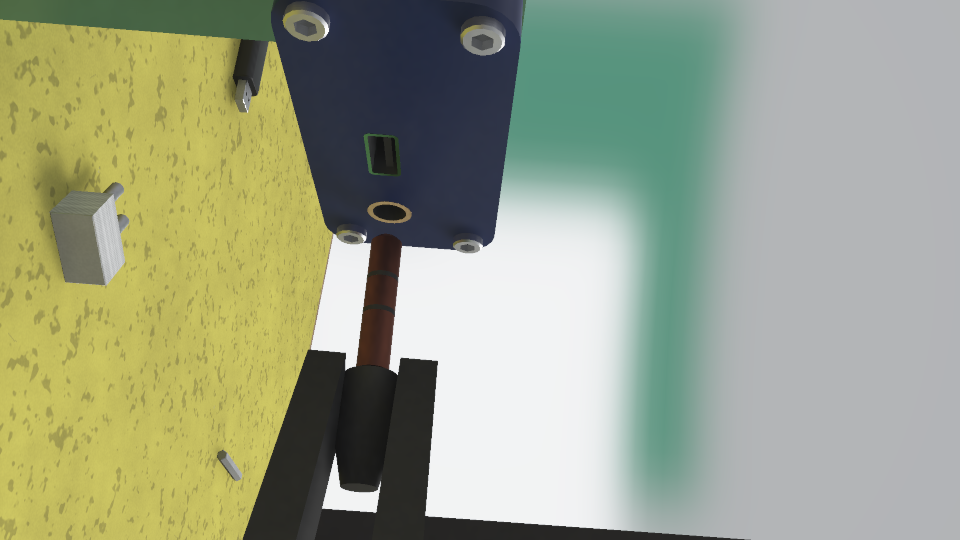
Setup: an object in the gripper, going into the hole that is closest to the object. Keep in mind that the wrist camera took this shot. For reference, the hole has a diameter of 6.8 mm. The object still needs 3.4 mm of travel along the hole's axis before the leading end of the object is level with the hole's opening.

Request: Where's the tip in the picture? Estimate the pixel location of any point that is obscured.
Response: [387, 239]
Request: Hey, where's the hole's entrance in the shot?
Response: [389, 212]
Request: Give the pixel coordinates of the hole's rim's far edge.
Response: [388, 220]
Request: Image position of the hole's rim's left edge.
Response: [372, 210]
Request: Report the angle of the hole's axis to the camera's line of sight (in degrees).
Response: 62
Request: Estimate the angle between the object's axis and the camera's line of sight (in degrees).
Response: 60
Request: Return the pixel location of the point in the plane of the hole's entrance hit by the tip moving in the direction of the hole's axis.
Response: [388, 224]
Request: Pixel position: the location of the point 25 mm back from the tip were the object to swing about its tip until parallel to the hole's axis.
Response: [372, 353]
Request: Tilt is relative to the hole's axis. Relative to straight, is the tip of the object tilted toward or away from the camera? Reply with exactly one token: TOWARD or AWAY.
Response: AWAY
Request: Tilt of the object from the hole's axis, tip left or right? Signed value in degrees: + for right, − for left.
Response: -1
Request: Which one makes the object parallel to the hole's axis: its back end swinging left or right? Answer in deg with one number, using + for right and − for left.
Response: -1
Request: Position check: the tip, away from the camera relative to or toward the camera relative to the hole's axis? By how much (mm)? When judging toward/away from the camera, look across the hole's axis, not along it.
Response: 5.4 mm away
